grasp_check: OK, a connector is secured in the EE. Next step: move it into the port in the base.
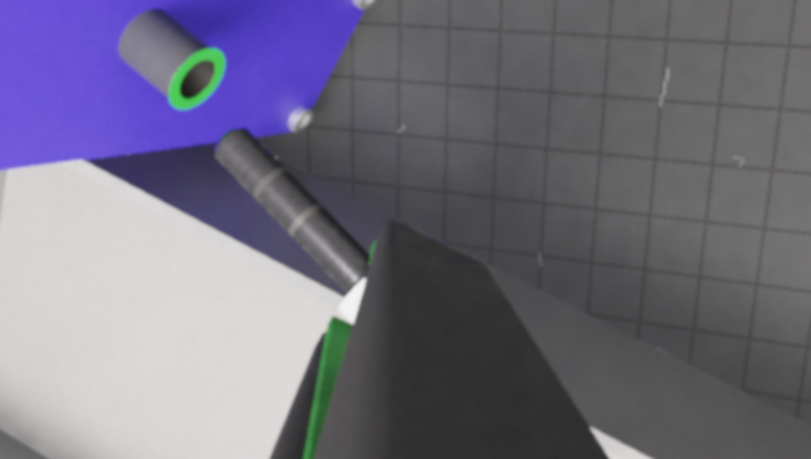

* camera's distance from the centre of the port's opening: 14.3 cm
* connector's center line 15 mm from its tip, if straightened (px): [303, 200]
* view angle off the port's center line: 60°
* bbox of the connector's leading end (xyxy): [215, 127, 239, 149]
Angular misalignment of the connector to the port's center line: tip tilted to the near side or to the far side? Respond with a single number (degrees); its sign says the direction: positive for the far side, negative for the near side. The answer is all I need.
-6
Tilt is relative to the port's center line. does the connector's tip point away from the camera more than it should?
no
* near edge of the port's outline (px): [187, 70]
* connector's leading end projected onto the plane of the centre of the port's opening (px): [185, 103]
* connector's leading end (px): [227, 138]
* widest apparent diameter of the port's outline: 47 px
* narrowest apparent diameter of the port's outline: 26 px
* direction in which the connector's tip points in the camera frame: [-0.70, -0.72, 0.00]
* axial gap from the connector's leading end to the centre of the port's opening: 8.5 mm
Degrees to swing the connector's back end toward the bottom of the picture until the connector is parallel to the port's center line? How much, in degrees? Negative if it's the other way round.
-7
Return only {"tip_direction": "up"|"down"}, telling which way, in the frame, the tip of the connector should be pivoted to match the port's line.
{"tip_direction": "down"}
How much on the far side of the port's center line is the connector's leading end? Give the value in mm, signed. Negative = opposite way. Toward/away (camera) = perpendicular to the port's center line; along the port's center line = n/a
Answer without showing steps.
1.8
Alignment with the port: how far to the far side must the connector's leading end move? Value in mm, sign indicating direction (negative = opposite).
-1.8
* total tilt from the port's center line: 9°
